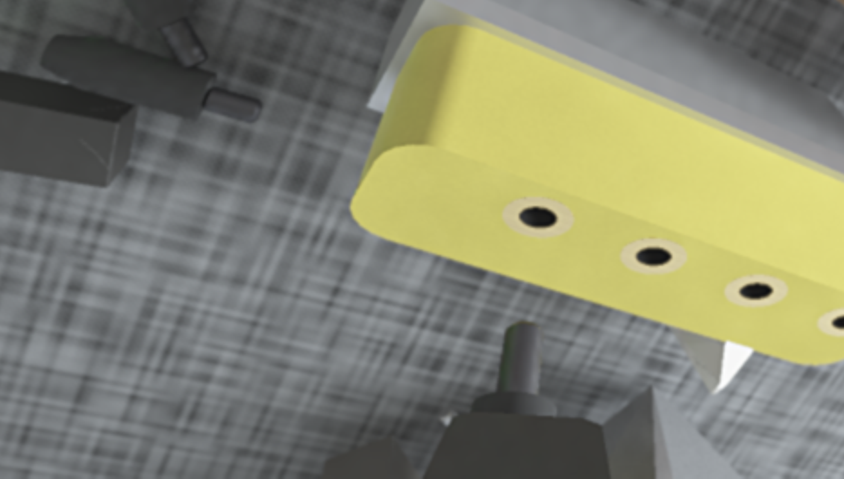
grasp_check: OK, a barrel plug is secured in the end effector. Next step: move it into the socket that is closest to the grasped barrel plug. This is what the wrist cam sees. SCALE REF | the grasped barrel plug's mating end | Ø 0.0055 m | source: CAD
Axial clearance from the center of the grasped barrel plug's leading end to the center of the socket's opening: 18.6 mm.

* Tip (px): [525, 327]
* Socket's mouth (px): [538, 217]
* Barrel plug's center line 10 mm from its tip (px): [515, 400]
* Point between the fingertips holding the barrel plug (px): [528, 441]
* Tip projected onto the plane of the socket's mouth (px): [541, 214]
